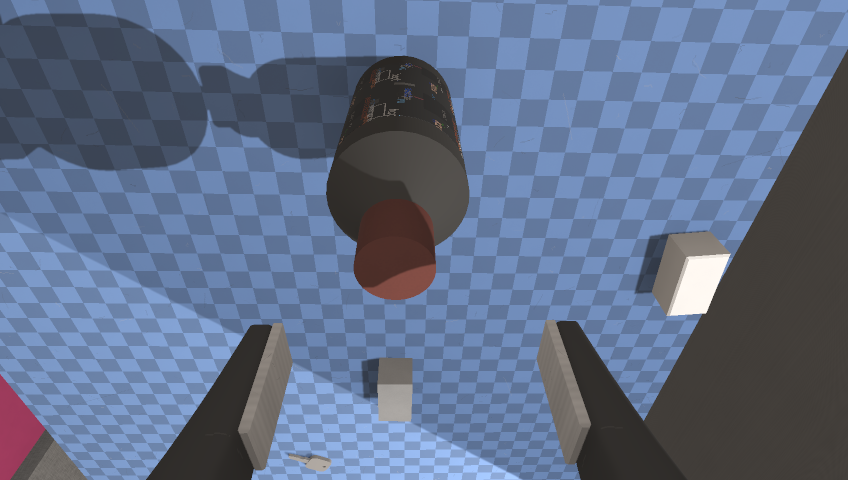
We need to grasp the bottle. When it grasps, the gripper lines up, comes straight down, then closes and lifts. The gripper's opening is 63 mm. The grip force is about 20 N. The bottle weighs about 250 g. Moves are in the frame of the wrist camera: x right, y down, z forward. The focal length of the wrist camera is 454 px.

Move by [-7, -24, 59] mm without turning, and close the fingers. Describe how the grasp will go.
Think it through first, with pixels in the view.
Open fingertips: [316, 243] and [482, 242]
Their height above the table: 135 mm
Way in: clear.
The fingers overlap it by 20 mm from their tips.
Width at the pads: 27 mm
Once gripped, the pads press on it head-on.
Weight: about 250 g
Center of mass: [400, 152], 4 mm horizontally from the middle of where it's gripped
The pads can hold that.
Answer: It's held firmly, and lifts cleanly.

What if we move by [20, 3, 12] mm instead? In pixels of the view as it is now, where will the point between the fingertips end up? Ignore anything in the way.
[490, 342]

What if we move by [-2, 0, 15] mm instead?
[409, 329]

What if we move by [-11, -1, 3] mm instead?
[371, 333]

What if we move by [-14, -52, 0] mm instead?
[358, 133]

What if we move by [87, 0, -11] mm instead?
[797, 351]

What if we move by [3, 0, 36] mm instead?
[427, 316]
